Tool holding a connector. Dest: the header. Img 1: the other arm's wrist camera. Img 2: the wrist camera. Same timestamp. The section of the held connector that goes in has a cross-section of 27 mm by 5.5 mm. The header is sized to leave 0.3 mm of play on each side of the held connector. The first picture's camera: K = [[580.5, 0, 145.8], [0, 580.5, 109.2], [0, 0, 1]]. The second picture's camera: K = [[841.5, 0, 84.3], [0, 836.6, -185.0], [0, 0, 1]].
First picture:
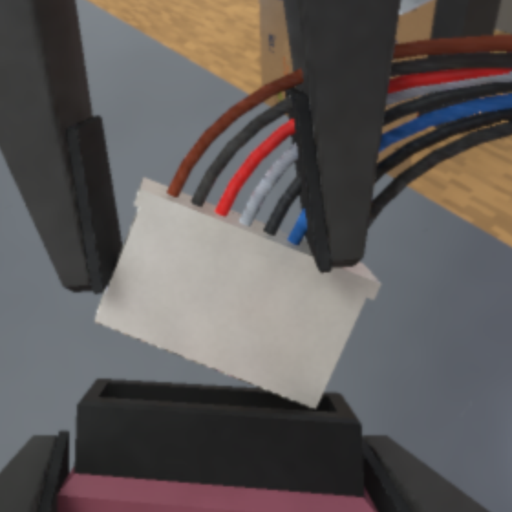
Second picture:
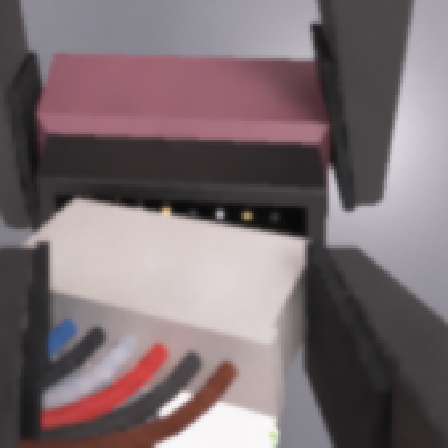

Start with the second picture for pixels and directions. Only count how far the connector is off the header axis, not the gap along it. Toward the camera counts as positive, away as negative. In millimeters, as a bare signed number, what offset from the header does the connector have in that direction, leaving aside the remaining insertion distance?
2.5

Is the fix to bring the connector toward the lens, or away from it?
Away from the lens, 2.5 mm.

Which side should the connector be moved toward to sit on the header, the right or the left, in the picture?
left

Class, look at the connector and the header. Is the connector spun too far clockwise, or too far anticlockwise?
anticlockwise

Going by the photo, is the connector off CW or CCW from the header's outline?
It's off 8° CCW.

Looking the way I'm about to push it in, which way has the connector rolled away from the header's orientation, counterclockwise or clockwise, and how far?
Counterclockwise, 8°.

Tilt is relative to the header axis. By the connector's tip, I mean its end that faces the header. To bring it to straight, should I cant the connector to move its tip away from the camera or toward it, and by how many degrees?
Tip toward the camera, 13°

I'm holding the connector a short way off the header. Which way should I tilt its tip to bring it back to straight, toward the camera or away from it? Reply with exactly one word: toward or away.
toward

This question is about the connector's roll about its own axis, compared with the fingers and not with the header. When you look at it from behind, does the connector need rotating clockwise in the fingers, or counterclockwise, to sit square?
clockwise

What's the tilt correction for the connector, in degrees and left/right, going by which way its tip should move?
23° left
